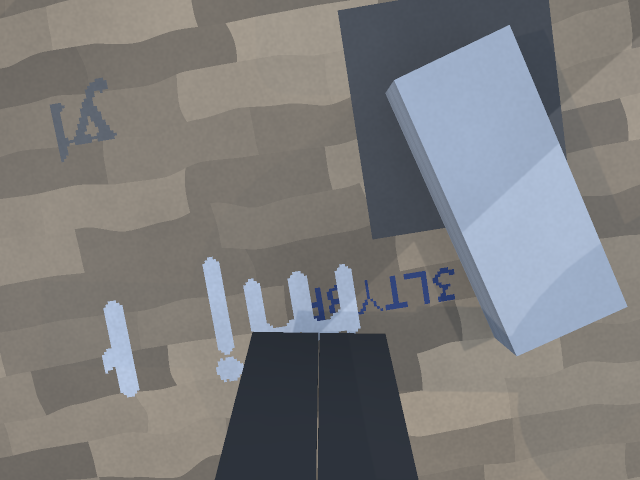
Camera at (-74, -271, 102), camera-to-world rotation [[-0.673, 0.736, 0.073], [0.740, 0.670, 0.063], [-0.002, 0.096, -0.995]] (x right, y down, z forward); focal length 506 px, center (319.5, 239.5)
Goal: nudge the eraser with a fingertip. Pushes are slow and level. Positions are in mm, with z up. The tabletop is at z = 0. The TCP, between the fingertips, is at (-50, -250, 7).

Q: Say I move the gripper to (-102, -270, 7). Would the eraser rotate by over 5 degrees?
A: Yes.

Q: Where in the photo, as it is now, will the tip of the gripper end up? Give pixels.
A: (432, 78)

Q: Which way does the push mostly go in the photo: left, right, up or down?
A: up

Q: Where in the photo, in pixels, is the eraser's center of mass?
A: (501, 195)

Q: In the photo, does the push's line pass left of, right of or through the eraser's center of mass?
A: Left of it
